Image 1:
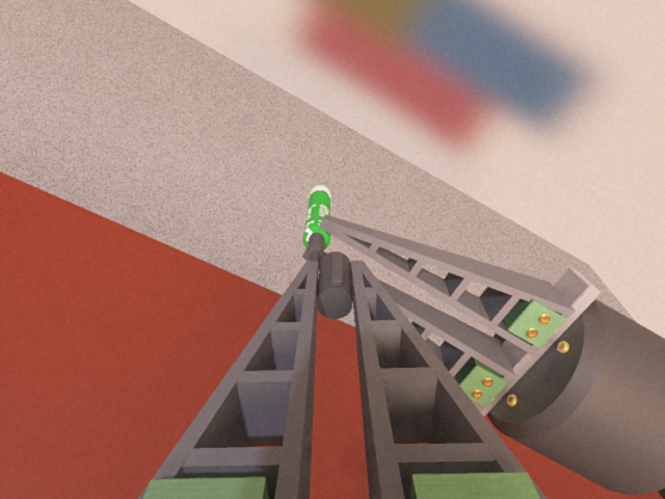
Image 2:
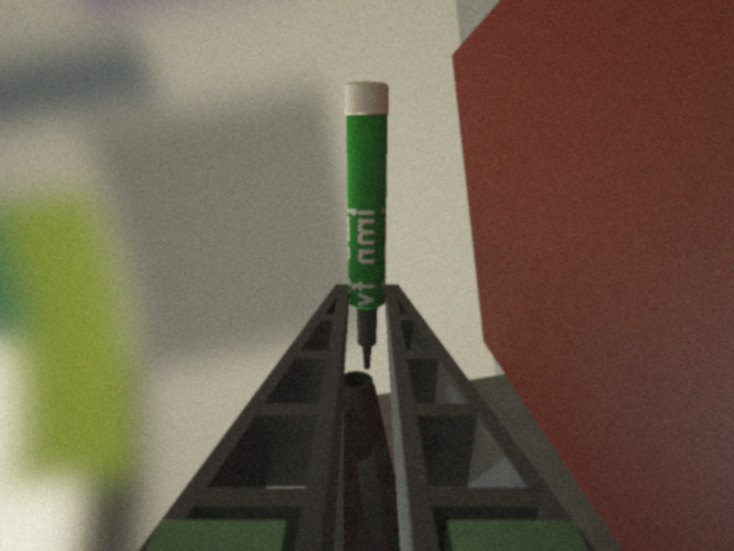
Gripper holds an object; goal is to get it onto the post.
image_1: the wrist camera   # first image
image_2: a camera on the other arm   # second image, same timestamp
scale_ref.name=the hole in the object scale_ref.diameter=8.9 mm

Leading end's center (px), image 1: (335, 264)
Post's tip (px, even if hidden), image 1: (314, 264)
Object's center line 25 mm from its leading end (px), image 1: (334, 297)
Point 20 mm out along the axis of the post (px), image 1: (312, 290)
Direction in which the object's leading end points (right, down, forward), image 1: [0.02, -0.41, 0.91]
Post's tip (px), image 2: (366, 368)
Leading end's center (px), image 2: (355, 379)
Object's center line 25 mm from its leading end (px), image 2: (356, 440)
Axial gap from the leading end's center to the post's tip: 0.3 mm
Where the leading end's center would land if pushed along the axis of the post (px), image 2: (355, 378)
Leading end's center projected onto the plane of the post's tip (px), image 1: (335, 264)
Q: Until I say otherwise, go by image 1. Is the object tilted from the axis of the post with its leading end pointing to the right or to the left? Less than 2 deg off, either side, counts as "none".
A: none
